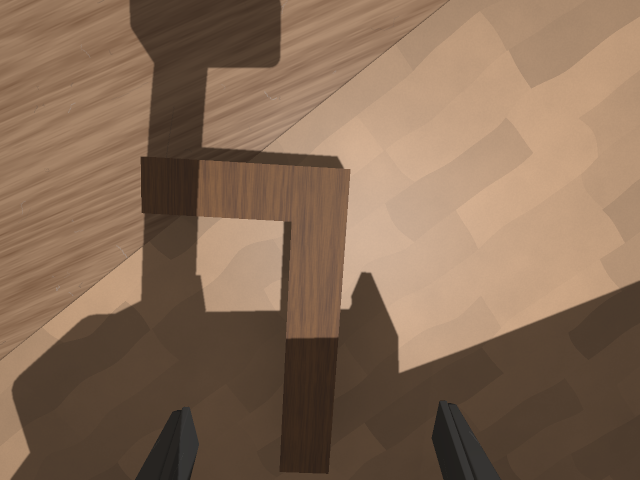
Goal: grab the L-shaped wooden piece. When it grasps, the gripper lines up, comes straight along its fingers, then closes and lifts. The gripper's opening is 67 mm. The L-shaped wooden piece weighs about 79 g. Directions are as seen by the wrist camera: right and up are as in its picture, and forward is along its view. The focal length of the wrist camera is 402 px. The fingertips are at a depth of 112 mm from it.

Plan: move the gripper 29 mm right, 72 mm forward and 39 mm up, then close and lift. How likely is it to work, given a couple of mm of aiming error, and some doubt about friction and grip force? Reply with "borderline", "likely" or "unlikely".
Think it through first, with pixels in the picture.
Open fingertips: (307, 267) and (453, 264)
Their height above the table: 15 mm
Way in: a finger hits the L-shaped wooden piece at (306, 303).
Answer: unlikely

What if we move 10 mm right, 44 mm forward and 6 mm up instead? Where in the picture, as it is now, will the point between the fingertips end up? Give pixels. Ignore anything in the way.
(343, 355)

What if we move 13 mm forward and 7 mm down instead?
(316, 426)

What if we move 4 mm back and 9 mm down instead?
(315, 461)

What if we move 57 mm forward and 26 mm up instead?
(317, 299)
